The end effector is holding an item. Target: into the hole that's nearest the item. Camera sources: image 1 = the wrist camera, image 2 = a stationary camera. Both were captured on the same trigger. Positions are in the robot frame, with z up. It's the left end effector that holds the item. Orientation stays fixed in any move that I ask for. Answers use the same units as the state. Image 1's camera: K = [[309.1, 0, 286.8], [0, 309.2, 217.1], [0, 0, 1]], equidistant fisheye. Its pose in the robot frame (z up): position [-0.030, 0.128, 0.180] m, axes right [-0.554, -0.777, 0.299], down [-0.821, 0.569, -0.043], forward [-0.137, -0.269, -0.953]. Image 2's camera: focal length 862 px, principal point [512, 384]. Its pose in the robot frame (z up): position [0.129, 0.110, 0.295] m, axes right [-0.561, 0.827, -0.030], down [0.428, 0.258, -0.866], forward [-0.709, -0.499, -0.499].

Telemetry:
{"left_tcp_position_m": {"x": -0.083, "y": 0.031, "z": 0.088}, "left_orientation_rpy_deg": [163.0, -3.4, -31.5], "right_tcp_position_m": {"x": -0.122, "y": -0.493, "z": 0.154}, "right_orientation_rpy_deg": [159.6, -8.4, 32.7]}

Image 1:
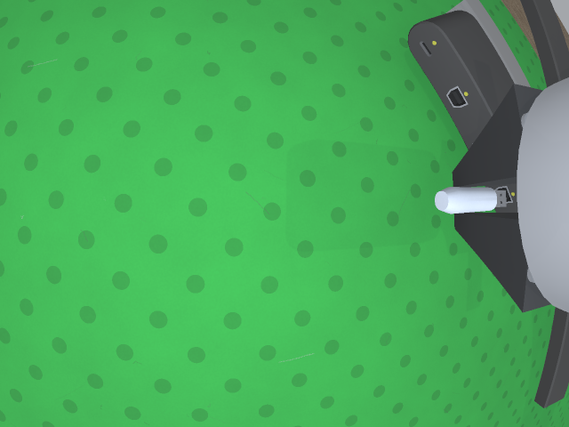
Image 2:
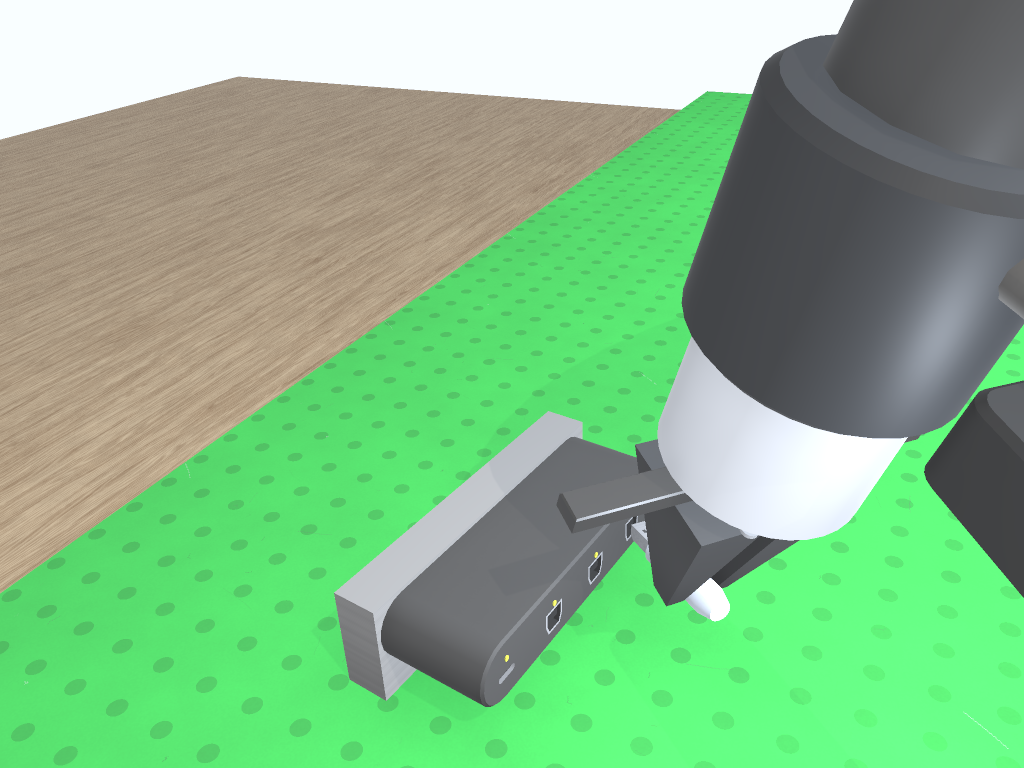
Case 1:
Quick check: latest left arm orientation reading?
[163.0, -3.4, -31.5]
